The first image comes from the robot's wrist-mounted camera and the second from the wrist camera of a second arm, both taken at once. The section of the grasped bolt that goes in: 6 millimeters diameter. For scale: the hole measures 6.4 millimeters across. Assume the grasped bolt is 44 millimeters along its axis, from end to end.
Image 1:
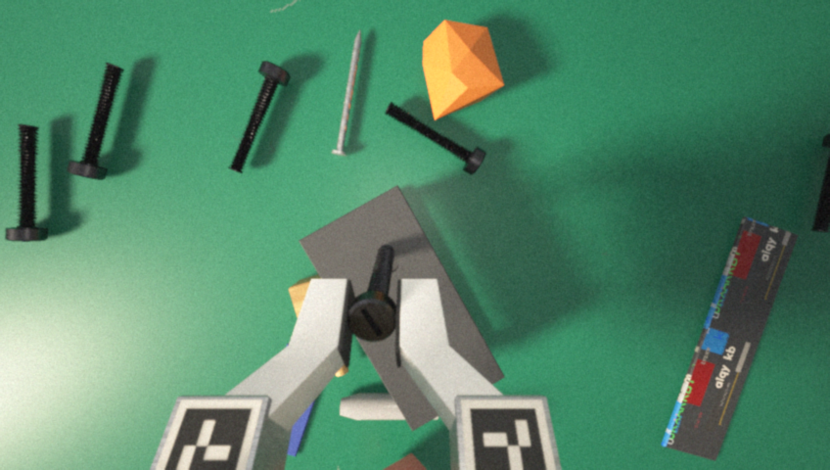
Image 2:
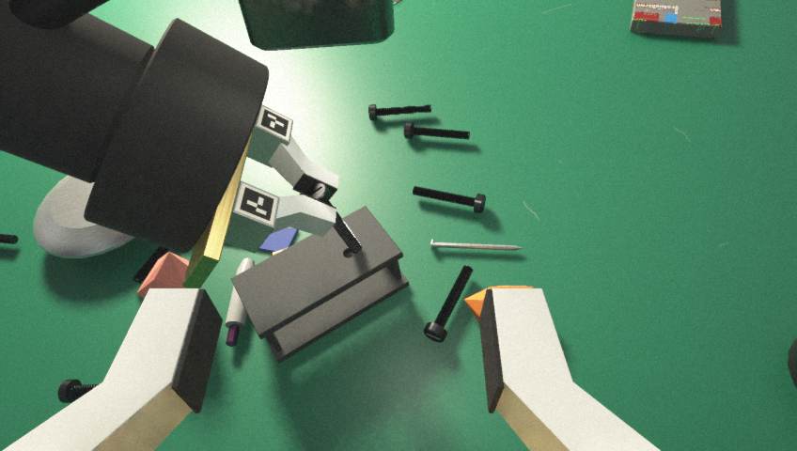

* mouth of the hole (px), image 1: (389, 264)
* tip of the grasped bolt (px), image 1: (386, 252)
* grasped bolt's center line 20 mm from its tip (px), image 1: (381, 277)
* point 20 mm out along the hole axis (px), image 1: (389, 274)
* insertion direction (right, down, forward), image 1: [-0.07, -0.06, 1.00]
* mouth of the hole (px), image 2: (349, 252)
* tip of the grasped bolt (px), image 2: (357, 249)
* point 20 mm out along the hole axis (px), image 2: (340, 228)
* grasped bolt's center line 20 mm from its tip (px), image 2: (339, 224)
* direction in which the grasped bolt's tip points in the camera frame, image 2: [0.37, 0.62, 0.69]
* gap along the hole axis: 1 mm
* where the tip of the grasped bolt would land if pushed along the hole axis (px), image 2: (357, 250)
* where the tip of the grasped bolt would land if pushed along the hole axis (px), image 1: (386, 251)
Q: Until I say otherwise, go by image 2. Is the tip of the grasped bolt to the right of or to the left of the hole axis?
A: right
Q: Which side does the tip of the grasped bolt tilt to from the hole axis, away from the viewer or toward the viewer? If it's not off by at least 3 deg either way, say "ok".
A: toward
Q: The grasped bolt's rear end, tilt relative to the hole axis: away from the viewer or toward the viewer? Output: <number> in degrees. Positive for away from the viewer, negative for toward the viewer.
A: 8
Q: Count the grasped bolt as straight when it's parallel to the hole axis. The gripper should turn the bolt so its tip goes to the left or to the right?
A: So the tip goes to the left.
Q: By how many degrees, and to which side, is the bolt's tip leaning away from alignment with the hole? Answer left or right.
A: 13 degrees, right
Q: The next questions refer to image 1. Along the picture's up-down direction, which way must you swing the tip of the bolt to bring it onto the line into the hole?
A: Downward
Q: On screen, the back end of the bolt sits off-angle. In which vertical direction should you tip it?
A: Up
